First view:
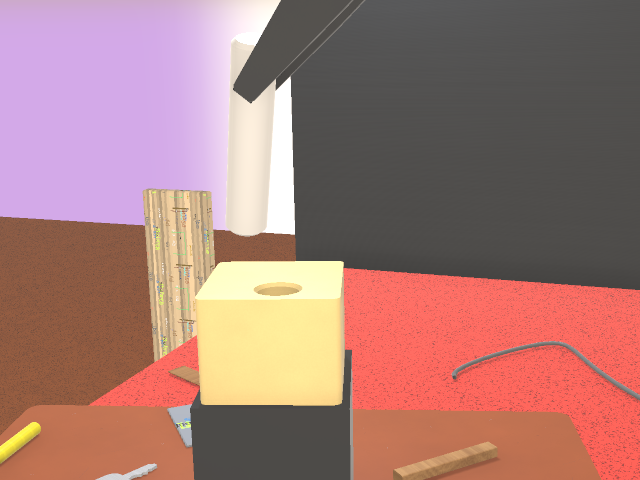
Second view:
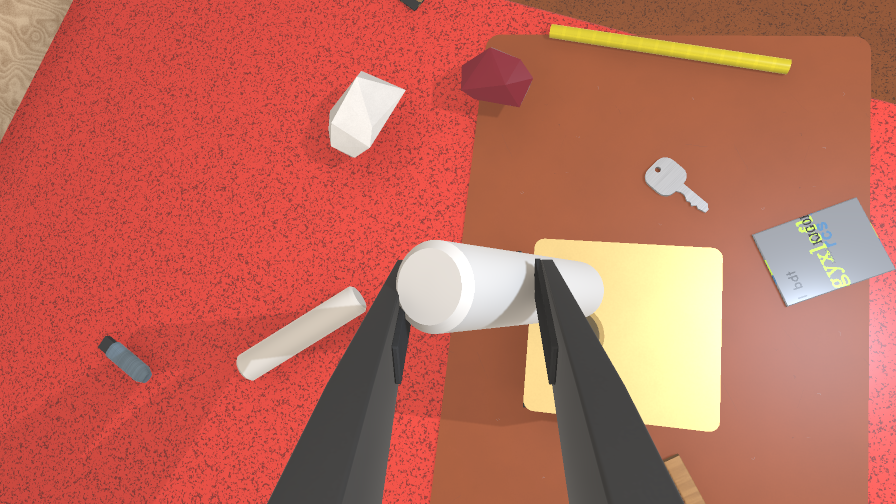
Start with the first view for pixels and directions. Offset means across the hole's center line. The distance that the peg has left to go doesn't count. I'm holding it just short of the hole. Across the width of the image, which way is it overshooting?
To the left.
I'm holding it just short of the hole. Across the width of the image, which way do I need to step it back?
To the right.
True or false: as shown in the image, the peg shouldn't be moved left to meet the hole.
True
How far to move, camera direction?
2 mm toward the camera.
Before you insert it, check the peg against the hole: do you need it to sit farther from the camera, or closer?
Closer
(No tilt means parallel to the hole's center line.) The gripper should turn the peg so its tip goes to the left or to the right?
So the tip goes to the right.
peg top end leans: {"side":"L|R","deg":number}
{"side":"R","deg":5}
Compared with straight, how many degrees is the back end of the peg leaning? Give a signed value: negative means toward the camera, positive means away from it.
-20°
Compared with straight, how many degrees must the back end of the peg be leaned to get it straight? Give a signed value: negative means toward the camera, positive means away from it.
+20°
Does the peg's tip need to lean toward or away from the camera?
It needs to lean toward the camera.
